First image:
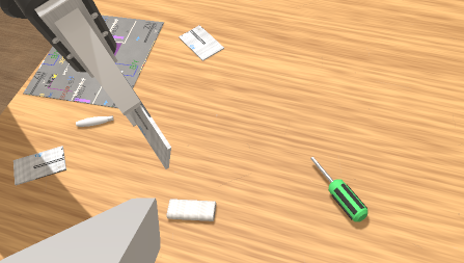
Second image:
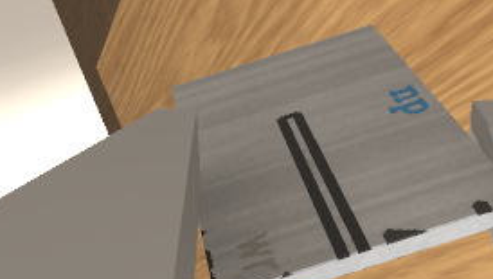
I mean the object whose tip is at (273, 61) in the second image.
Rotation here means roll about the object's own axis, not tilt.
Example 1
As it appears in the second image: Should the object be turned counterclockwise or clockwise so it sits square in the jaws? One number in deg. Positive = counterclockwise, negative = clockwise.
-13.4

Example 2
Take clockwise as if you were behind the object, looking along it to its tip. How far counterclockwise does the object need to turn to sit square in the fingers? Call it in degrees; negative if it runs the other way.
-13.4

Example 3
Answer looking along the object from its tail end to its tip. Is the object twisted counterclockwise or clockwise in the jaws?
counterclockwise
